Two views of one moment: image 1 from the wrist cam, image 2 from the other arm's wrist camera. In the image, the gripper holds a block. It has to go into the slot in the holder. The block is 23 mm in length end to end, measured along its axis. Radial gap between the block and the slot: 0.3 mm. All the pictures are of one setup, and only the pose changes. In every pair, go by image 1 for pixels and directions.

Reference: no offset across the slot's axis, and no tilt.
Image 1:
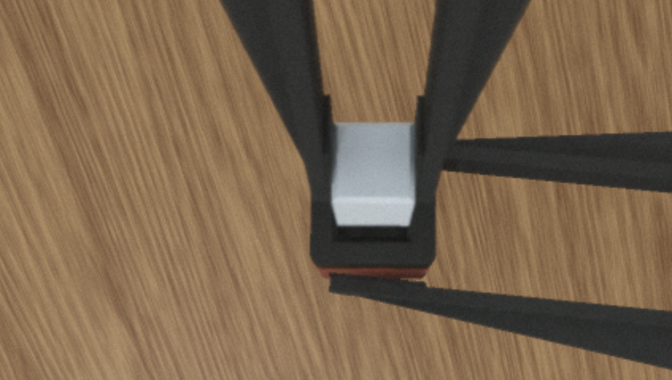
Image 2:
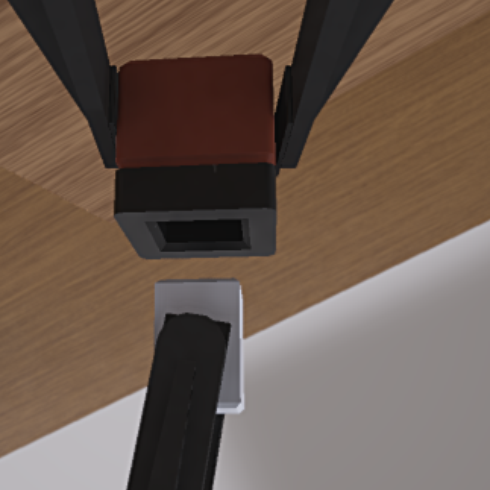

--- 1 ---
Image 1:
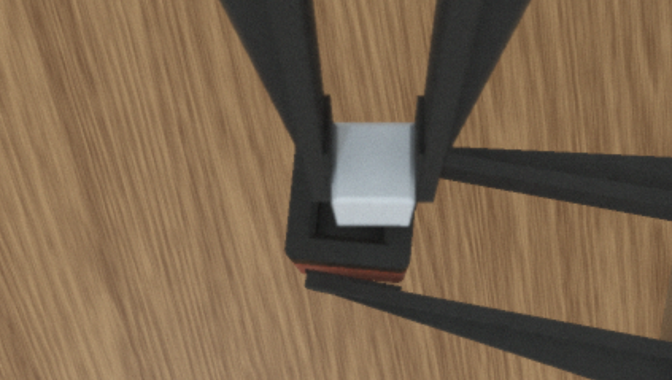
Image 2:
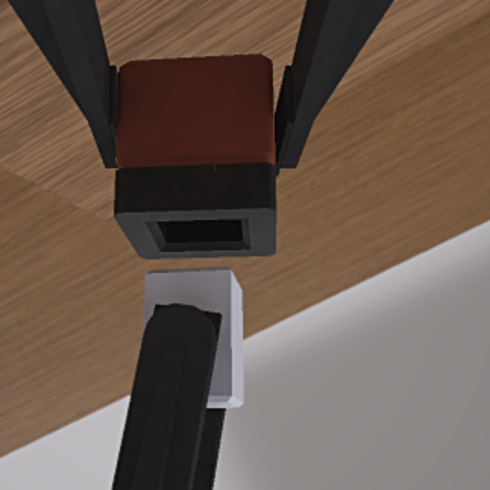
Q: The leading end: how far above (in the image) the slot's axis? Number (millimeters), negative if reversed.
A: 0

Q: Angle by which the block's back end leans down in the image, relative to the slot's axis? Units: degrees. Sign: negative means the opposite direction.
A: 0
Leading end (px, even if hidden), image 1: [373, 191]
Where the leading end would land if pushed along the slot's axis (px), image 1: [373, 201]
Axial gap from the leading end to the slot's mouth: 9 mm
